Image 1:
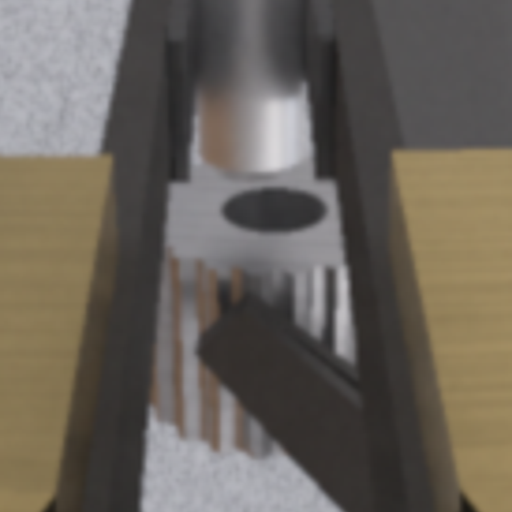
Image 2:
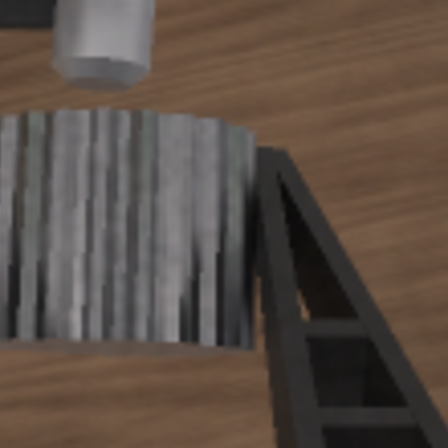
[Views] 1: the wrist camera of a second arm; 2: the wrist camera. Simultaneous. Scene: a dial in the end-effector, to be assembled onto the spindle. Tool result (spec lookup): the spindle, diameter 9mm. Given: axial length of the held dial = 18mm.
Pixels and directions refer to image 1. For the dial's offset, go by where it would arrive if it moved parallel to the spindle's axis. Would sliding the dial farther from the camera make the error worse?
Yes
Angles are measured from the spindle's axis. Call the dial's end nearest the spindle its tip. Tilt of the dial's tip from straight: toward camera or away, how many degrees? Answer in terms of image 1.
Toward, 3°
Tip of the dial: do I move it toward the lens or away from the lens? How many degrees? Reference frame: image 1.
Away from the lens, 3°
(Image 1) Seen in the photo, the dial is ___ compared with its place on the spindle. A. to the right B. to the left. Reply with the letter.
A
